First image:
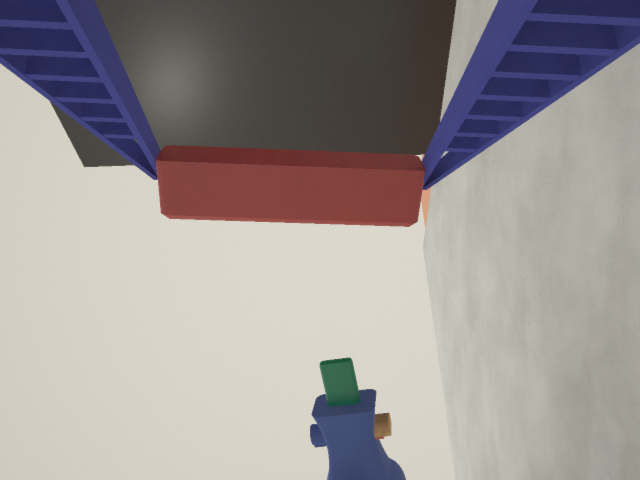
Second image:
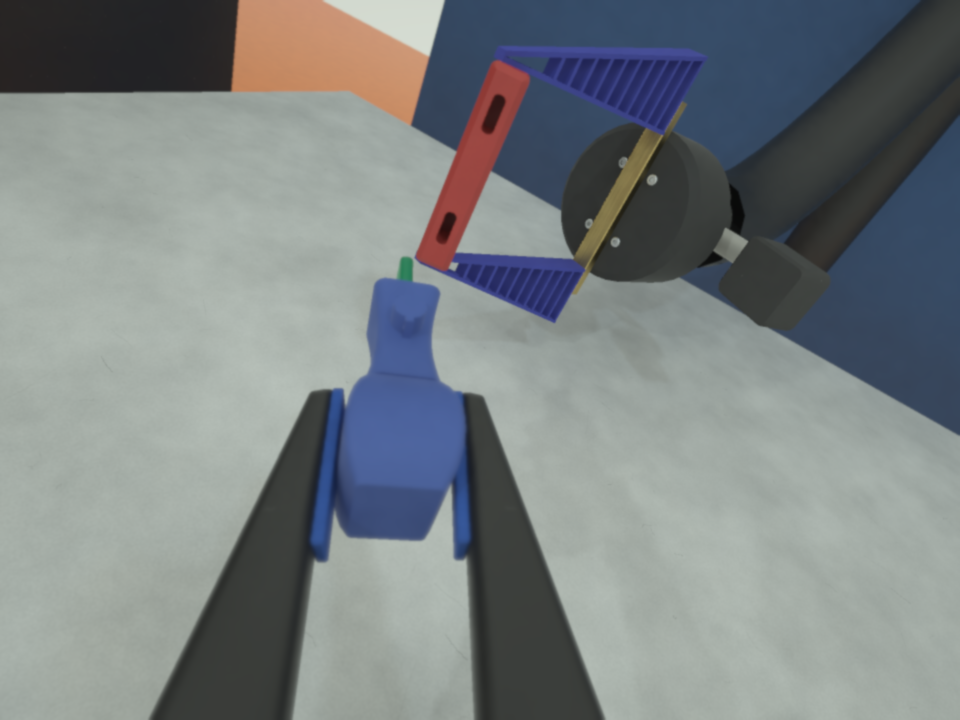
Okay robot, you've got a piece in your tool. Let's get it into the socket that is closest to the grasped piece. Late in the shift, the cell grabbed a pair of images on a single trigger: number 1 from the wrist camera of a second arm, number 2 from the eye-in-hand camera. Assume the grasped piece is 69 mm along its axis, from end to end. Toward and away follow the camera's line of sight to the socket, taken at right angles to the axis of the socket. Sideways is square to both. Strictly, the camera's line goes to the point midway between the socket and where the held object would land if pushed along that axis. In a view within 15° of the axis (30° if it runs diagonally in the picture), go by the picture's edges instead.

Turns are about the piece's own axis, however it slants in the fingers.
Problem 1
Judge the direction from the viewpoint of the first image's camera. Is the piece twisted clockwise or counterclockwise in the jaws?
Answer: Counterclockwise
